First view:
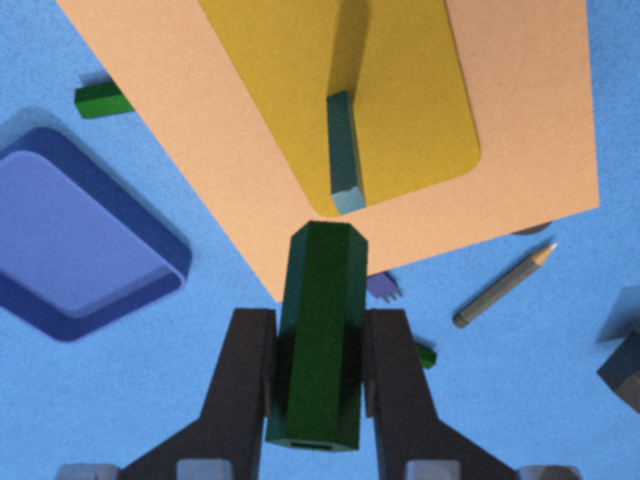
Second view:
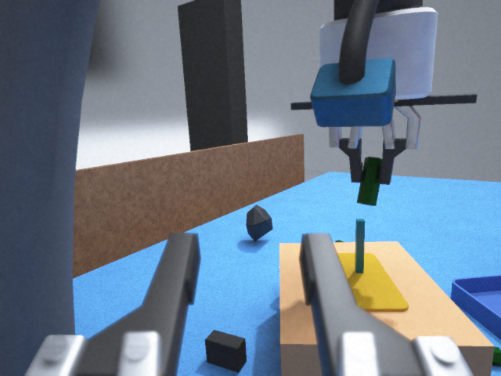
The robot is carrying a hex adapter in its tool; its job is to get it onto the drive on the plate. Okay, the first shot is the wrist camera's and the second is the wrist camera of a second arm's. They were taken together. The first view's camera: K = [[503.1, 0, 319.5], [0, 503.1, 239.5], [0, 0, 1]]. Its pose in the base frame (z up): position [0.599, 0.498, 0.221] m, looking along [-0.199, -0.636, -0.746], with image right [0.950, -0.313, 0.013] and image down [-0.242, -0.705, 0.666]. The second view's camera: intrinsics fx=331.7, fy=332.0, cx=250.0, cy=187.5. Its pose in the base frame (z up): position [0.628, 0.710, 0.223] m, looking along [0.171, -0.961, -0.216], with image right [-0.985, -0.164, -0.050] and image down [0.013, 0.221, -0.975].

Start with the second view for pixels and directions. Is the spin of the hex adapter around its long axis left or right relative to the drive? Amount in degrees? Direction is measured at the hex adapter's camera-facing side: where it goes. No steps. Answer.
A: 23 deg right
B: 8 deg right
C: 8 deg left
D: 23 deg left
D
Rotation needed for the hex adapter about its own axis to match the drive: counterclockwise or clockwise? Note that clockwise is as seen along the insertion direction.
Counterclockwise
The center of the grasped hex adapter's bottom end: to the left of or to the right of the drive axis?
Right
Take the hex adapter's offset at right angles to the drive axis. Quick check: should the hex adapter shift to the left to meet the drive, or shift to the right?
It should shift to the left.
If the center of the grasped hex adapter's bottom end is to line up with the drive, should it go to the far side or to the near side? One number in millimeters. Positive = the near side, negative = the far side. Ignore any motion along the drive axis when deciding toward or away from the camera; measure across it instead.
-2.7
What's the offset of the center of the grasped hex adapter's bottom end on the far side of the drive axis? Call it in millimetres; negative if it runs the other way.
-2.7
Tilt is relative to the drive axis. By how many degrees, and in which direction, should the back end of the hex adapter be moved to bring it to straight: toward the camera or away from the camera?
19°, toward the camera
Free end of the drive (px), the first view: (348, 201)
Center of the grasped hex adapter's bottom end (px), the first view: (329, 237)
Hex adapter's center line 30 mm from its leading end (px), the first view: (316, 391)
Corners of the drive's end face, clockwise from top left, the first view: (330, 195), (357, 186), (366, 207), (340, 216)
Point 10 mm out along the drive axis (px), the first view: (351, 230)
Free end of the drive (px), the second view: (360, 219)
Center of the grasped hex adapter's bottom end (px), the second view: (366, 204)
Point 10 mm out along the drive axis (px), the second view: (360, 208)
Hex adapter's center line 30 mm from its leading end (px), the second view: (372, 169)
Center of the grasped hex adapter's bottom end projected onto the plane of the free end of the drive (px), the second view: (365, 221)
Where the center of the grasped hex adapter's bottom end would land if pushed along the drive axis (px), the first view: (327, 194)
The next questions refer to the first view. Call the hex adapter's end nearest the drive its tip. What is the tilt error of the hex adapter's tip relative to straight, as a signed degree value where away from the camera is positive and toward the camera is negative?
-19°
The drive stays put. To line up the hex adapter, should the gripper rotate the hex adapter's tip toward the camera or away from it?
Rotate the tip 19° away from the camera.
